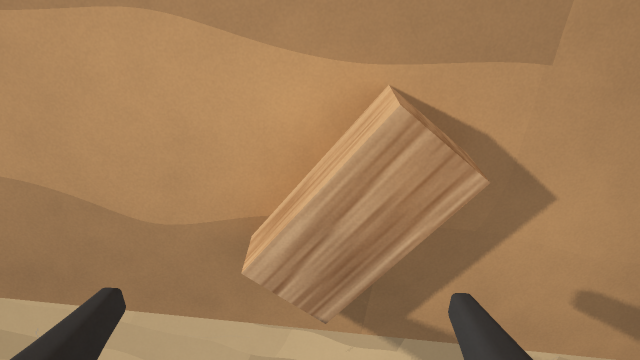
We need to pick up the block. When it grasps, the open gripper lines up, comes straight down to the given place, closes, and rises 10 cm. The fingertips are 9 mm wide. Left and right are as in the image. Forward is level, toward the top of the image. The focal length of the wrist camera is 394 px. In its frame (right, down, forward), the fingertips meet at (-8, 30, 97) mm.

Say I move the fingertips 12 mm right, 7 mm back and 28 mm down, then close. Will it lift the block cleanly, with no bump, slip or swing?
Yes

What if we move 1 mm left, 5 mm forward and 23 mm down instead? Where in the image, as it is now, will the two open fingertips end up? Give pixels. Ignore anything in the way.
(152, 226) and (426, 230)
